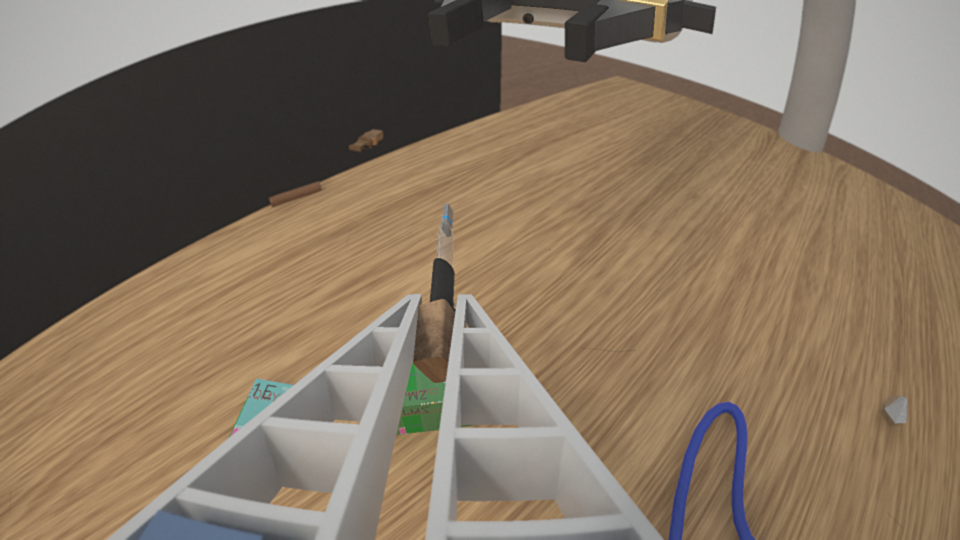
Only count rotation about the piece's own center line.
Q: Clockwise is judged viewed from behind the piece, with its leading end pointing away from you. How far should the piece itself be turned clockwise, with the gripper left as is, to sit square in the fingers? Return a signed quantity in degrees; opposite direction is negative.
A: 22.9
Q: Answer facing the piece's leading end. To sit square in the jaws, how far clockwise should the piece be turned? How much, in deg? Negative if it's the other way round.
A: -22.9
